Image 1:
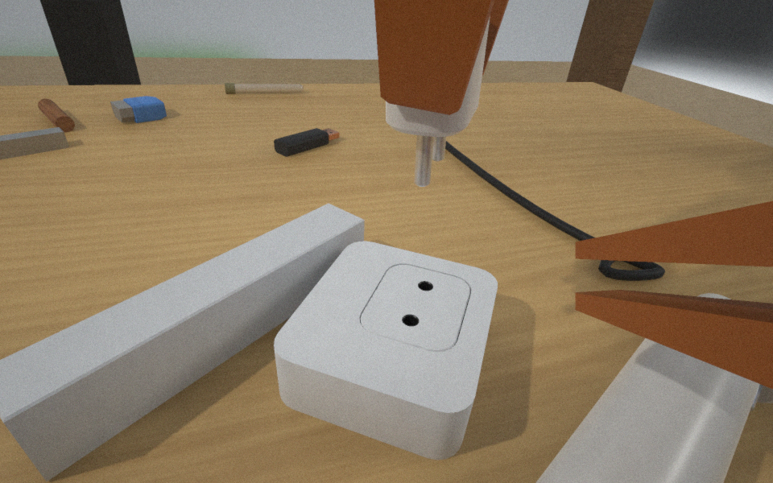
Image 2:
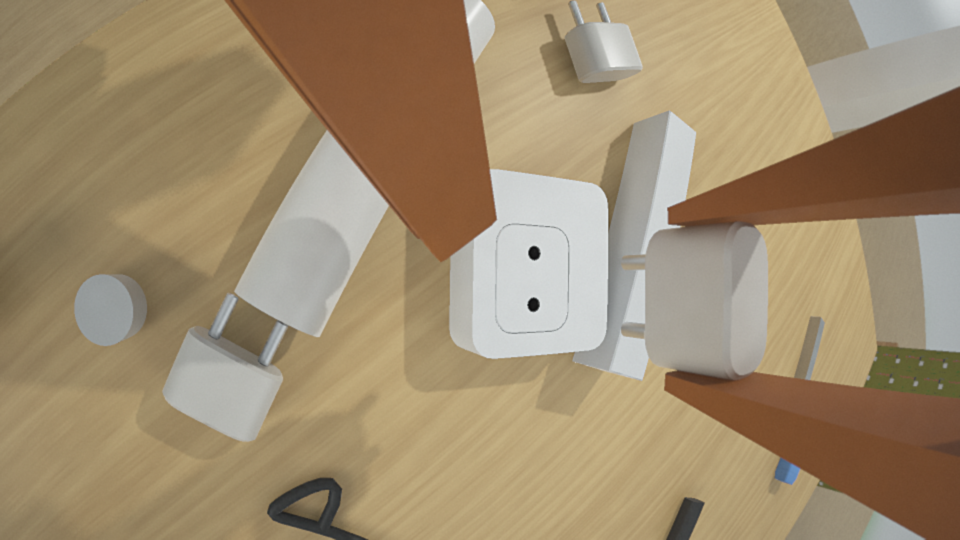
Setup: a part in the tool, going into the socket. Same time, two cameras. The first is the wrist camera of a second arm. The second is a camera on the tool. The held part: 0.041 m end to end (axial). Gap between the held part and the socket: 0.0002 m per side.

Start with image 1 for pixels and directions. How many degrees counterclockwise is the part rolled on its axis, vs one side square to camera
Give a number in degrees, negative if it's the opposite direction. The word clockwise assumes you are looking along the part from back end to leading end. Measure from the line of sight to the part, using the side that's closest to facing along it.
-11
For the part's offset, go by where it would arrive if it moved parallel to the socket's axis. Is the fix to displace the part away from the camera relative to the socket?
No
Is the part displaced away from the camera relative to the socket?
Yes
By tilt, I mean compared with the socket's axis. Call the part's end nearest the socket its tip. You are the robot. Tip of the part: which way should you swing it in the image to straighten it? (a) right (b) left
b
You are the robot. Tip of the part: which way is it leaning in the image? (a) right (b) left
a
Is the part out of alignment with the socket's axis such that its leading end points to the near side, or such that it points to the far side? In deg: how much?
0°
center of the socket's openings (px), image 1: (418, 302)
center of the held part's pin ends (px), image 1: (430, 170)
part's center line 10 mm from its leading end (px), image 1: (432, 137)
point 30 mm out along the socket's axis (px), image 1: (428, 226)
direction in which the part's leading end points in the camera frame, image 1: [-0.02, 0.84, 0.55]
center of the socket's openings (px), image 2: (534, 278)
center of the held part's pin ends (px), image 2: (625, 296)
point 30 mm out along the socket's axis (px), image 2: (584, 279)
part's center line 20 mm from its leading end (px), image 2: (680, 298)
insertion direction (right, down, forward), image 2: [-0.42, 0.01, 0.91]
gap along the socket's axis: 4.59 cm
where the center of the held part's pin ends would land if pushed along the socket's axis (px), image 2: (539, 290)
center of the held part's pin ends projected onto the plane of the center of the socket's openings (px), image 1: (414, 292)
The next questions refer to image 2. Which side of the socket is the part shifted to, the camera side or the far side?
The far side, 2.8 mm.
